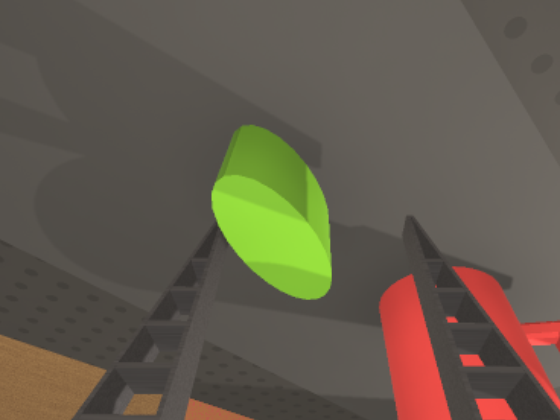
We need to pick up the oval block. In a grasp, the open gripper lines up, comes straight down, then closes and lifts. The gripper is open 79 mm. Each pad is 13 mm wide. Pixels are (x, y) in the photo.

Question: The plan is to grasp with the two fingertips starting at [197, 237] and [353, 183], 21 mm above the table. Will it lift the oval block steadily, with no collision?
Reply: Yes.
